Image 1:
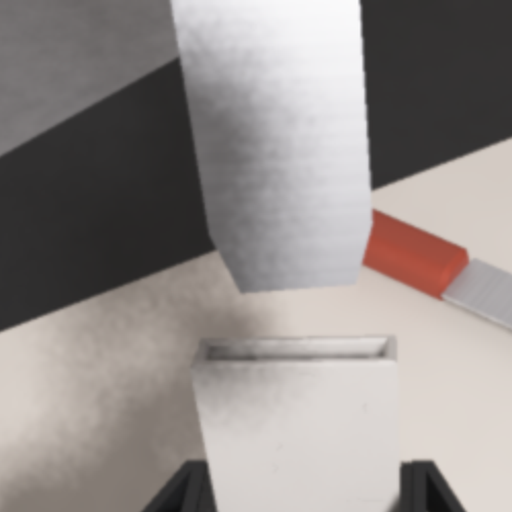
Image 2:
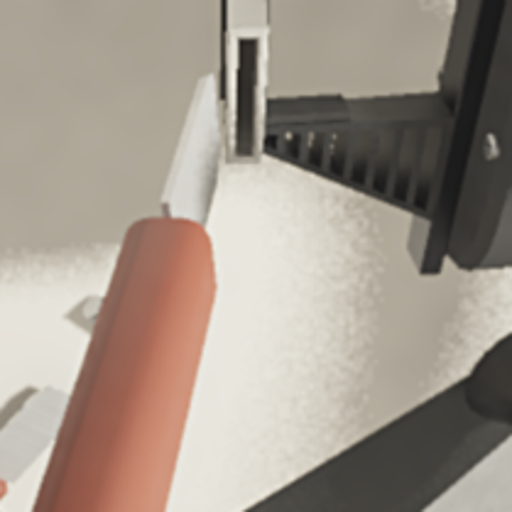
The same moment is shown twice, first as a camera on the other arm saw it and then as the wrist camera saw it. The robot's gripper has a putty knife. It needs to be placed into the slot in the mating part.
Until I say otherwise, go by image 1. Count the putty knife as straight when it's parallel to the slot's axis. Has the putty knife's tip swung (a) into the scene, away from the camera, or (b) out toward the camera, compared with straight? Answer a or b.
b
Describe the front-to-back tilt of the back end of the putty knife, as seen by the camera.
Leaning away from the camera
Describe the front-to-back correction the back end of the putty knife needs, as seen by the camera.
Leaning toward the camera
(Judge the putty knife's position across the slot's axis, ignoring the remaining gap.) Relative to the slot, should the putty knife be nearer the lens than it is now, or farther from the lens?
Nearer
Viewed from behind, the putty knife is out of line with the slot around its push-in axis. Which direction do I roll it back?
Clockwise
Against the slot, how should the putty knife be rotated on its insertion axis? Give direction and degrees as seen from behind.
Clockwise 6°
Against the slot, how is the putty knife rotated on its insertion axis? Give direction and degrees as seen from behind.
Anticlockwise 6°
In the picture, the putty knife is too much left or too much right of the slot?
Too much right
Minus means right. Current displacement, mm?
-1 mm
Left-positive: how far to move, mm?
1 mm
